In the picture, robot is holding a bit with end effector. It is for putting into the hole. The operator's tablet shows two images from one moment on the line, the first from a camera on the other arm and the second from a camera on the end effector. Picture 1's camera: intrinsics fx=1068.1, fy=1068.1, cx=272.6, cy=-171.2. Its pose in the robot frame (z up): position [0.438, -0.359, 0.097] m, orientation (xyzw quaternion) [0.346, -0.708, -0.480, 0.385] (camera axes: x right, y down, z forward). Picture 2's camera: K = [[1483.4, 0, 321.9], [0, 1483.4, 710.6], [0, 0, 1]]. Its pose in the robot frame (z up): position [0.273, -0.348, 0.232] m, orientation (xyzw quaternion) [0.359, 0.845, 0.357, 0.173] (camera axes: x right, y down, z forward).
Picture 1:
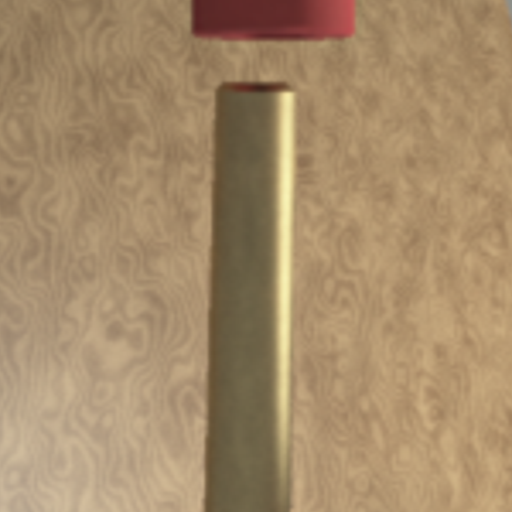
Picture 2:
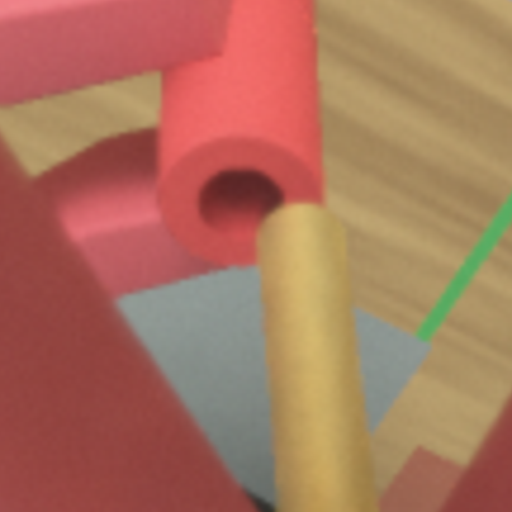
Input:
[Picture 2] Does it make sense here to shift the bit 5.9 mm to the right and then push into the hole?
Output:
Not yet. That move goes the wrong way. Tilt the bit's rear end 2 degrees to the left, pivoting on its leading end. Move the bit 5.9 mm to the left. Then push it straight in.
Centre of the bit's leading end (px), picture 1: (255,82)
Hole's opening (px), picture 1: (273,36)
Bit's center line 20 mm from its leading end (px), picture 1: (251,277)
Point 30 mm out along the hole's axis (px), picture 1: (273,347)
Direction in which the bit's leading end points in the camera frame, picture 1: [0.02, -0.98, 0.21]
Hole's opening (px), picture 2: (241,204)
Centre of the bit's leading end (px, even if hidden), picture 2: (300,233)
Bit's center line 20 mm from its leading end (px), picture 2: (314,378)
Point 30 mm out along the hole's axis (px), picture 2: (243,423)
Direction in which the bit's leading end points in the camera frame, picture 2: [-0.08, -0.85, 0.52]
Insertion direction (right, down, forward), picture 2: [-0.03, -0.85, 0.52]
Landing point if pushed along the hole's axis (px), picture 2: (298,203)
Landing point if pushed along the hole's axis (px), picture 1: (255,39)
